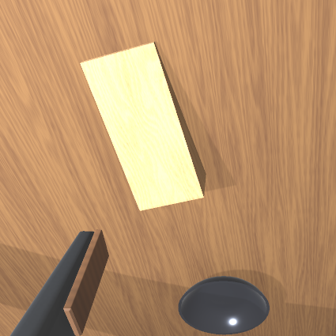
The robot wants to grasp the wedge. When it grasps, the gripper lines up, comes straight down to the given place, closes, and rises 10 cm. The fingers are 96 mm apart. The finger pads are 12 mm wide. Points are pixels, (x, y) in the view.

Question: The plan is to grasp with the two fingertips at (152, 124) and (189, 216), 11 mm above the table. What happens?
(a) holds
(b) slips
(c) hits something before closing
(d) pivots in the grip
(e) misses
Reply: c
